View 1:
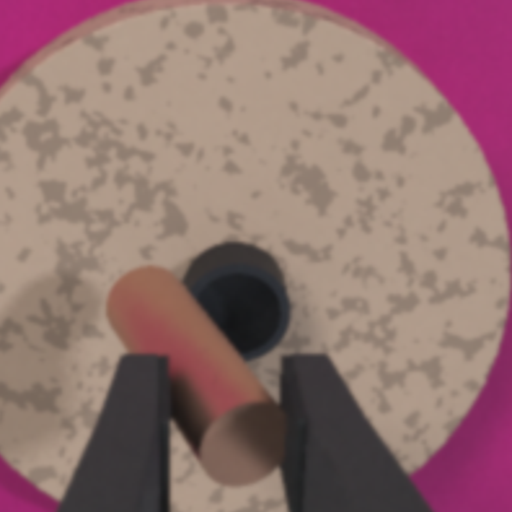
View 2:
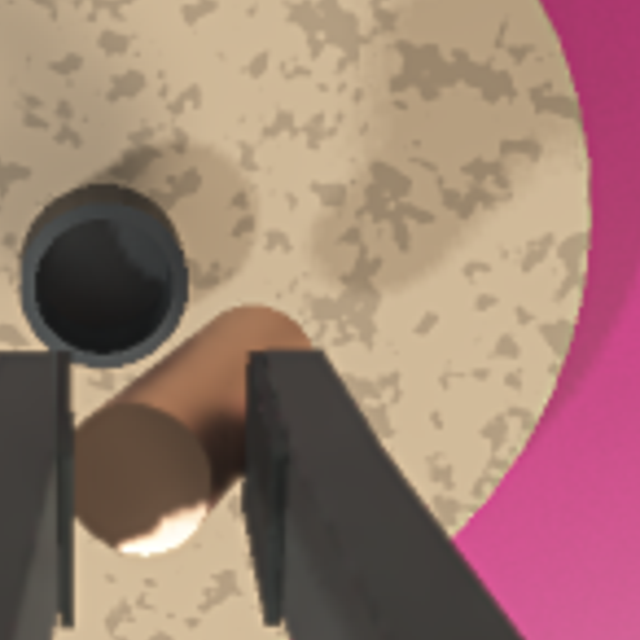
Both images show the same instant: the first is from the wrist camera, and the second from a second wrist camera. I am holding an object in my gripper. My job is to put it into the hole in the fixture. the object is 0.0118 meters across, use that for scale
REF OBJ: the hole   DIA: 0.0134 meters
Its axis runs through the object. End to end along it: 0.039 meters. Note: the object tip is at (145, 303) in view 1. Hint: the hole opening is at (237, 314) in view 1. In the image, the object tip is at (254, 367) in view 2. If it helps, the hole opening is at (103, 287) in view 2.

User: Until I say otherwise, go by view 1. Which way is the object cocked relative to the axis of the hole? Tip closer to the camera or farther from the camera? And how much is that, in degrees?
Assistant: 4 deg closer
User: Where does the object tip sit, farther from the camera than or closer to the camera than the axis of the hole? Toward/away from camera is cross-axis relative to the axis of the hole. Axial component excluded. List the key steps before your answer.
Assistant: View 1: tip at (145, 303), hole at (237, 314)
View 2: tip at (254, 367), hole at (103, 287)
Let g be the gap along the axis, d the offset away from view 1's camera, and s the offset to the right in view 1
s ≈ -13.4 mm
In view 1 it looks -3.3 mm out along the axis: 0.42 g + 0.91 d + 0.08 s = -3.3
In view 2 it looks 8.7 mm out along the axis: 0.24 g - 0.97 d - 0.03 s = 8.7
Solving: g = 8.6 mm, d = -6.4 mm
Answer: Closer
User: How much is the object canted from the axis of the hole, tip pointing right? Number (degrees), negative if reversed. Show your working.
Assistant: Tip at (145, 303)
30 mm back along its center line: (220, 408)
If it were straight, that would be at (142, 403)
The difference has a component of 77.1 px right
At about 8.13 px/mm, that's 77.1 / 8.13 = 9.5 mm
Its rear end leans asin(9.5 / 30) = 18° that way, so its tip points left
Answer: -18
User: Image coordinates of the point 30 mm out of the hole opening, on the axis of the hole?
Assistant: (249, 410)
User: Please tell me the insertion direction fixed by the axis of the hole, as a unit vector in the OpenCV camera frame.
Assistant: [0.02, -0.50, 0.86]
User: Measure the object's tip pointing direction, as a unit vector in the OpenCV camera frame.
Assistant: [-0.30, -0.52, 0.80]
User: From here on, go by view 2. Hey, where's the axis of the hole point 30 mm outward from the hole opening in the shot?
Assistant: (111, 375)
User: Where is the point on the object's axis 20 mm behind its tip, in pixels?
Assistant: (198, 419)
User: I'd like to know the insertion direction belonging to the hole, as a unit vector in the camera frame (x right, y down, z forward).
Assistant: [0.02, -0.34, 0.94]
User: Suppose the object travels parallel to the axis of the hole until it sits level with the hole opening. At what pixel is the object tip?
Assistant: (246, 342)
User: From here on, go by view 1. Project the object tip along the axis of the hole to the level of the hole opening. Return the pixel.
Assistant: (145, 280)
